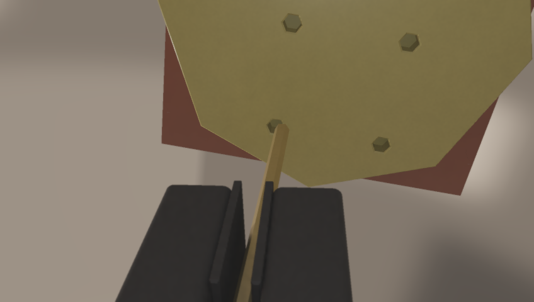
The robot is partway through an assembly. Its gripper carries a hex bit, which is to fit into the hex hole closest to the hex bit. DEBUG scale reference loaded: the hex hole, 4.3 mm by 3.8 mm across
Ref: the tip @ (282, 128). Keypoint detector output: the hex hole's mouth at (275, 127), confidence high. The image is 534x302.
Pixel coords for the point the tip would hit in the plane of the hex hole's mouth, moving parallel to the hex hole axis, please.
(283, 123)
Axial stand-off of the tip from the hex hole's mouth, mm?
3.4 mm
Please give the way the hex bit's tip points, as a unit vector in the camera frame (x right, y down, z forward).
[0.14, -0.57, 0.81]
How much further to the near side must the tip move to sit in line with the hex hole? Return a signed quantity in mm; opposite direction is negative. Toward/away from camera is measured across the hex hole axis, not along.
-1.6
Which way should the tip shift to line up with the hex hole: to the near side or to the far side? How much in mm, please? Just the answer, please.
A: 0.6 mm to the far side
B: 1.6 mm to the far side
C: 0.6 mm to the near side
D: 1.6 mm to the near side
B
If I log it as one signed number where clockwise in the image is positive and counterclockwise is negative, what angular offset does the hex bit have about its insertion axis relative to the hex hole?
-9°
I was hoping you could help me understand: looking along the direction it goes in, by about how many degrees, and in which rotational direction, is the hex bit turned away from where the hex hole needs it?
9° counterclockwise
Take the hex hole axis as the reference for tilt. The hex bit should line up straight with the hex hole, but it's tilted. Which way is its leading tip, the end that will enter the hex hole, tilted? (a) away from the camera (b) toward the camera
b
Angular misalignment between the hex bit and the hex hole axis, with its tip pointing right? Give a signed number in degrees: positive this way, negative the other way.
0
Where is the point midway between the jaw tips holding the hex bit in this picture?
(255, 228)
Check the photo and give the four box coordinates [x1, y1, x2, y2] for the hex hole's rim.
[267, 119, 283, 134]
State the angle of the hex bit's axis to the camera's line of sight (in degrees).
33°
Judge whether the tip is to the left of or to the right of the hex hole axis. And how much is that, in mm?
right, 1.7 mm
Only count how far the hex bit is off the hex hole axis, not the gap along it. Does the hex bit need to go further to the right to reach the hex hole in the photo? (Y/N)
N
